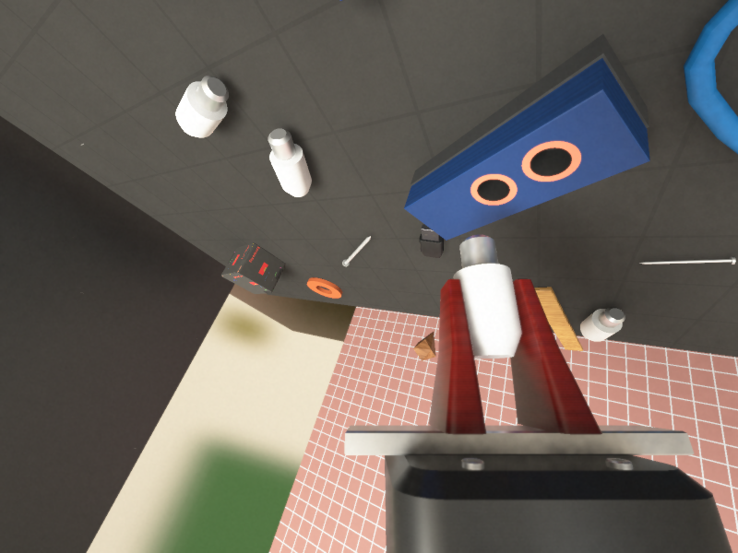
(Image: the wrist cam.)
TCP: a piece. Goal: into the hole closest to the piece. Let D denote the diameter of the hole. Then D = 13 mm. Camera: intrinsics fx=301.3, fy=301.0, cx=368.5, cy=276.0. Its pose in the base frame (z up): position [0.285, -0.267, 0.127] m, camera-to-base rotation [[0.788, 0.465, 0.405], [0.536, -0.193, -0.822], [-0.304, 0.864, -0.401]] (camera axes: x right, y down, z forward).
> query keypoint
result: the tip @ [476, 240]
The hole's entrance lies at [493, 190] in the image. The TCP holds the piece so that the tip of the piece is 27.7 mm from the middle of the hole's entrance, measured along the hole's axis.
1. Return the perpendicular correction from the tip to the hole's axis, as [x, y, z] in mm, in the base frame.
[3.4, 0.6, 0.0]
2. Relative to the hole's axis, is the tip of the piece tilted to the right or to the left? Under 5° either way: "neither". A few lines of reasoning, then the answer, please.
Tip at [476, 240]
30 mm back along its center line: [487, 317]
If it were straight, that would be at [462, 311]
The difference has a component of 26.0 px to the right
At about 3.09 px/mm, that's 26.0 / 3.09 = 8.4 mm
Its rear end leans asin(8.4 / 30) = 16° that way, so its tip points to the left
=> left
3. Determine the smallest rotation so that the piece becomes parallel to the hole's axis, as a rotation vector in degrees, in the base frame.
[6, -17, 0]
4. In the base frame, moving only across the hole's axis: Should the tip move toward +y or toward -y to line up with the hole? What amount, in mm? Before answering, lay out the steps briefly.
Move to the right ≈ 2.7 mm, along [0.68, 0.73, 0.00]
Move further from the camera ≈ 2.1 mm, along [0.73, -0.68, 0.00]
y: 2.7 × 0.73 + 2.1 × -0.68 = 0.5 mm
=> 0.5 mm +y
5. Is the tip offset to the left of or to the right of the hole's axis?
left
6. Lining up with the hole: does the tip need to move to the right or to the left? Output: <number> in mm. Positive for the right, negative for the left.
+2.7
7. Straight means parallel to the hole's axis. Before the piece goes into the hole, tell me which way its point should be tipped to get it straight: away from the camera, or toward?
Away
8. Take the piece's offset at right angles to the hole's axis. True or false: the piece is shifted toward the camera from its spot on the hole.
True
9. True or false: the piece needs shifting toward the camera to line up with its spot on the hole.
False
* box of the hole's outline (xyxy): [477, 179, 509, 201]
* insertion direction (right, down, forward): [0.30, -0.86, 0.40]
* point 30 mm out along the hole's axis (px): [482, 249]
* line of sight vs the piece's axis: 64°
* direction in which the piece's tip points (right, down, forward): [0.00, -0.93, 0.35]
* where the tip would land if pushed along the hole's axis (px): [487, 186]
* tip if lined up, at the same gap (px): [483, 244]
